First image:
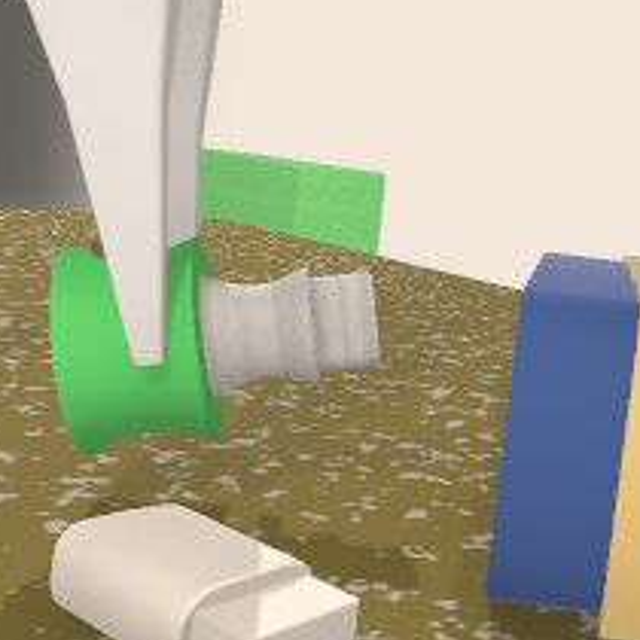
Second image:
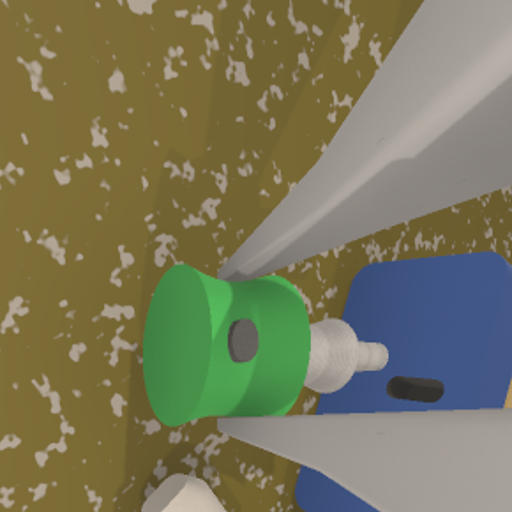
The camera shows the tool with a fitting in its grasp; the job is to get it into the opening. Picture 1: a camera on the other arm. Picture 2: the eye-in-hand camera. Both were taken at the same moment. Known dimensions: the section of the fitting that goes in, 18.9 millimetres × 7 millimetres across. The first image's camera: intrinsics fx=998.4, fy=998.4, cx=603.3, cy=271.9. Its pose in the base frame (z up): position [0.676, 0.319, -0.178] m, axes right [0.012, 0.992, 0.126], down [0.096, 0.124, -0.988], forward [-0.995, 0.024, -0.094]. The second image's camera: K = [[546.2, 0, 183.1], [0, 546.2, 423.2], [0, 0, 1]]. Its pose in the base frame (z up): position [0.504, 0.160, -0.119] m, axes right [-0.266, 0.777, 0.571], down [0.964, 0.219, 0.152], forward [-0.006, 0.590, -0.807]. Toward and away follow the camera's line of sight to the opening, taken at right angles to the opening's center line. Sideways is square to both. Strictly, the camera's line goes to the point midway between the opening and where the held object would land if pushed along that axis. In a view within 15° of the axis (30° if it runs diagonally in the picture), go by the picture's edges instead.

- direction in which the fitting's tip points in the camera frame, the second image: [0.92, 0.00, 0.40]
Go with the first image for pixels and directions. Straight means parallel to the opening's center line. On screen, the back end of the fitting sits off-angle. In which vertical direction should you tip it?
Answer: Up
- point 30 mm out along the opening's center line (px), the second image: (355, 360)
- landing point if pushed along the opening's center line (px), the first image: (528, 336)
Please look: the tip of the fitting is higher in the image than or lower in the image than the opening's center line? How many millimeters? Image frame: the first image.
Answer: 3.2 mm higher
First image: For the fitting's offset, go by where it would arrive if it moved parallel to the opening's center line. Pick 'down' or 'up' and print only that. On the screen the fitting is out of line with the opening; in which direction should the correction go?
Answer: down
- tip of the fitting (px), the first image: (375, 318)
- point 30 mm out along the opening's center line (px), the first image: (380, 334)
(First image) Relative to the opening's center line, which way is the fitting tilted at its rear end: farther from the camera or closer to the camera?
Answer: closer
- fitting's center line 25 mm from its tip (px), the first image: (246, 332)
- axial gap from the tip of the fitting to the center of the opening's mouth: 31.4 mm
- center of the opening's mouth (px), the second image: (413, 389)
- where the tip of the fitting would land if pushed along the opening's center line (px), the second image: (424, 388)
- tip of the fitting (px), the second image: (363, 358)
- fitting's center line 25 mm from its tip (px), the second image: (284, 353)
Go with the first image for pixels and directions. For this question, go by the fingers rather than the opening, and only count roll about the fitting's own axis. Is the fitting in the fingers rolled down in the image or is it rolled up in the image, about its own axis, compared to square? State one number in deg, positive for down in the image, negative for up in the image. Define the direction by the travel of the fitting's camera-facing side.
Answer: 2.6
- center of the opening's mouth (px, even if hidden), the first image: (526, 352)
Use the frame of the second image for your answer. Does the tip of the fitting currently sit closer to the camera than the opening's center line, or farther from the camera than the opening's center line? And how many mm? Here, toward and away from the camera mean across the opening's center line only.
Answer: 2.9 mm closer
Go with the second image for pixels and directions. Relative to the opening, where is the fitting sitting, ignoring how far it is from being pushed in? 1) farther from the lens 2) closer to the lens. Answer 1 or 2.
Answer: 2
